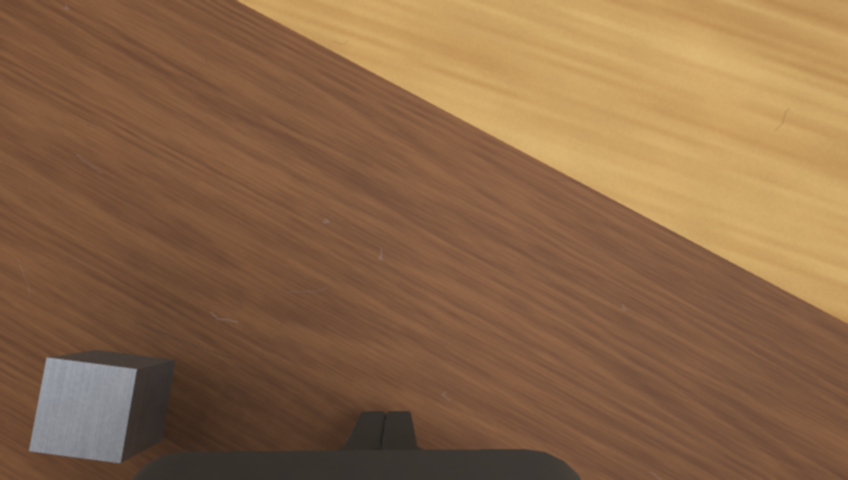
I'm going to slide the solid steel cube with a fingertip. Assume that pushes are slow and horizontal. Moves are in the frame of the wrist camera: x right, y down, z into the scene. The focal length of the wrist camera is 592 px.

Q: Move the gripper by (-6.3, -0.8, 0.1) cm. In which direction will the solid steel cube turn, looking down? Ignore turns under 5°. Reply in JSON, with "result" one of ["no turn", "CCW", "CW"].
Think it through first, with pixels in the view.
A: The push goes from (386, 440) to (134, 407).
In the view, it goes mostly left.
The center of mass is at (107, 401). Projected to the push's height, it's at (103, 403).
The push's line passes through the center of mass.
Pushing left, through the center of mass, slides it with almost no turn.
Answer: {"result": "no turn"}

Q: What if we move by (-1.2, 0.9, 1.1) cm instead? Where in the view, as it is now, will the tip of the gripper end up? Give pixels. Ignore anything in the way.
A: (343, 461)

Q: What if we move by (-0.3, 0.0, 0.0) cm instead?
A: (374, 440)
